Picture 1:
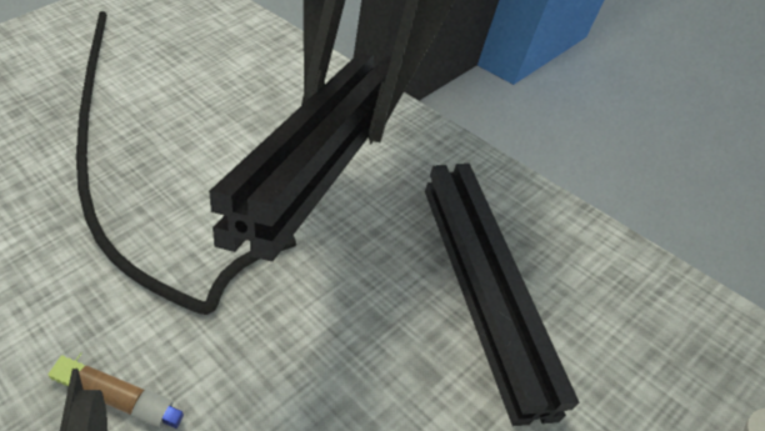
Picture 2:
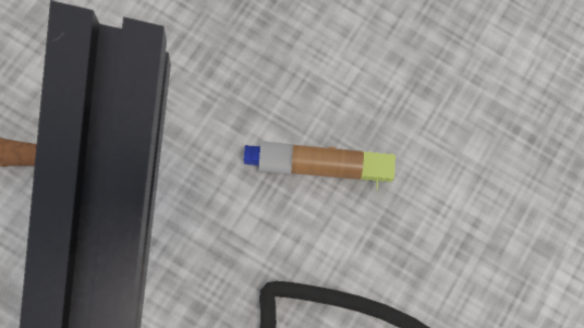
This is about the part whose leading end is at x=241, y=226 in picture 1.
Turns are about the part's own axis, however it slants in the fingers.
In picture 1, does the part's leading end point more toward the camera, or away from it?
Toward

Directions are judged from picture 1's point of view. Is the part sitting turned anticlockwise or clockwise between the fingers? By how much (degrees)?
7° anticlockwise
